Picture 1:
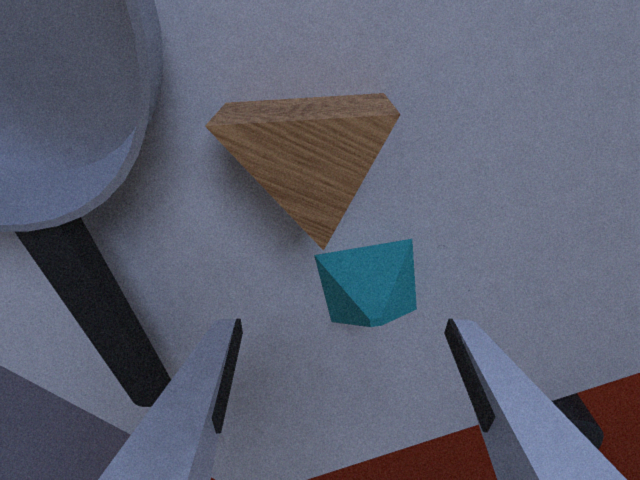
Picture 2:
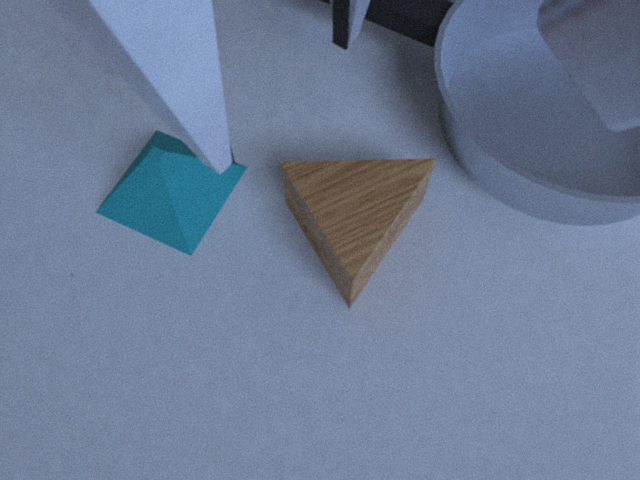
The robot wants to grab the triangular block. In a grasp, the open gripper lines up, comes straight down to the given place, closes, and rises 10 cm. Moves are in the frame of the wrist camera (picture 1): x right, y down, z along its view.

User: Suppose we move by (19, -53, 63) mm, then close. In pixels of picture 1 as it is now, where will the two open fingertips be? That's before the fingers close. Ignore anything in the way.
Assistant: (309, 185) and (439, 186)

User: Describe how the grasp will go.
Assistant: A finger hits the triangular block on the way in.

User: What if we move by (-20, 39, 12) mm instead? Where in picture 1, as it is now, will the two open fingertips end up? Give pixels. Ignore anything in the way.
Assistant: (193, 430) and (377, 429)

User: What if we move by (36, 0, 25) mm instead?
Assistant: (350, 309) and (516, 309)
